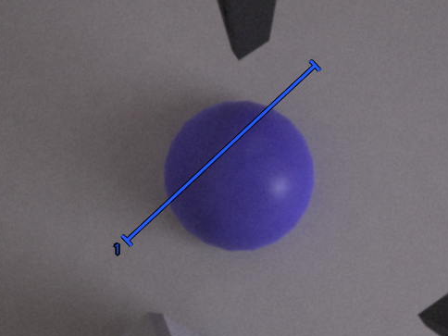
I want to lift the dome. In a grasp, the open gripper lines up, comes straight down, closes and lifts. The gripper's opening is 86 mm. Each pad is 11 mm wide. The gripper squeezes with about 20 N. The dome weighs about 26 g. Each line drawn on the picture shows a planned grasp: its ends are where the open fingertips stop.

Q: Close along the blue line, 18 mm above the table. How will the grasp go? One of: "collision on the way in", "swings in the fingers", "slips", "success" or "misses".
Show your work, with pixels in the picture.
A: Open fingertips: [126, 240] and [315, 65]
Way in: clear.
The fingers overlap it by 9 mm from their tips.
They meet a corner or a slope.
That's too steep for friction to hold.
Answer: slips
